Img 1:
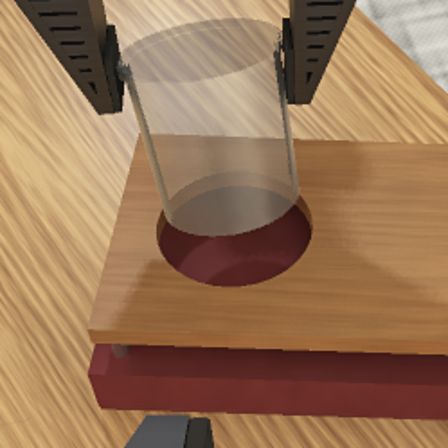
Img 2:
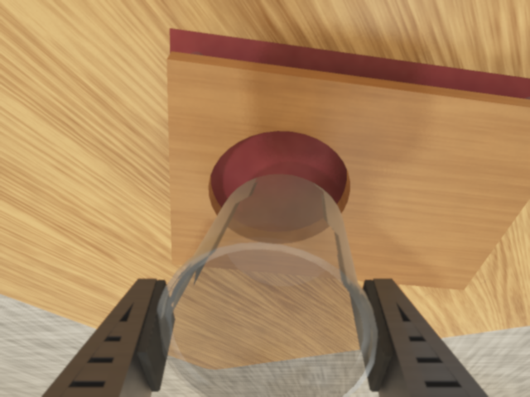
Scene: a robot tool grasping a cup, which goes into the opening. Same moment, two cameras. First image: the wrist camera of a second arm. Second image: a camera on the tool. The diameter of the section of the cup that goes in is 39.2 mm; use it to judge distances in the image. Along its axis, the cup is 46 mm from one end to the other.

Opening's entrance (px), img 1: (235, 225)
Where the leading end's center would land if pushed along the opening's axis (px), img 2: (279, 202)
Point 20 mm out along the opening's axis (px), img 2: (281, 235)
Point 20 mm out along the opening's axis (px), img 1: (230, 179)
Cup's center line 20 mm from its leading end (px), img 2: (274, 269)
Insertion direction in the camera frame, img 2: [0.00, -0.62, 0.78]
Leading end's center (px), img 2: (280, 234)
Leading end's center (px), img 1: (232, 198)

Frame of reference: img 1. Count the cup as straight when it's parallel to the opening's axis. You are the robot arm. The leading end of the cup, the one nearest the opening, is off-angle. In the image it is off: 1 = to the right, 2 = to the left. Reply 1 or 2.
1

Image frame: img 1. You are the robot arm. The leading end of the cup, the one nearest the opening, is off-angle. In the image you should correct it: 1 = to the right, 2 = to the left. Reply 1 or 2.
2

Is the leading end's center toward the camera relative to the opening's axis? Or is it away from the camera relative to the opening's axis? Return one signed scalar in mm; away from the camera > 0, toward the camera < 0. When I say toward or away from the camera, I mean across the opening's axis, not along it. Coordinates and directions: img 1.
-3.6

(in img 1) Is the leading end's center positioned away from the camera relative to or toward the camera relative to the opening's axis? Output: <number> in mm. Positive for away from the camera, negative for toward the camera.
-3.6

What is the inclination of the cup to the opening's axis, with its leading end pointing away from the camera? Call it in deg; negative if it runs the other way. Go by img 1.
-16

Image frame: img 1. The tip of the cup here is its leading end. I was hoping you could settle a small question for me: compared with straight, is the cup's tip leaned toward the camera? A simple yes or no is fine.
Yes
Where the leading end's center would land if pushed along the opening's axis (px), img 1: (235, 234)
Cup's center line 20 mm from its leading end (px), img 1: (218, 136)
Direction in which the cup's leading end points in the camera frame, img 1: [0.11, 0.83, 0.54]
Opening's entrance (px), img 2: (279, 193)

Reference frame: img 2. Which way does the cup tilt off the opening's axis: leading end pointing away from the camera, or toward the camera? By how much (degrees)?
16° away

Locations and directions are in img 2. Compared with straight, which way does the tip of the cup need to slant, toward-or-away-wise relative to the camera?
Toward the camera

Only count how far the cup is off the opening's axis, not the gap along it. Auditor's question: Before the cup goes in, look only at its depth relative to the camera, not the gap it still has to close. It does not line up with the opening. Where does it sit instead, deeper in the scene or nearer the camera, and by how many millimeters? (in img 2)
Deeper in the scene, 3.6 mm

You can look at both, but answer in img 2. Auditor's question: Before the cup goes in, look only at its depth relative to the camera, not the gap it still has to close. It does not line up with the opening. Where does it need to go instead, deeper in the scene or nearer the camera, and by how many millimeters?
Nearer the camera, 3.6 mm
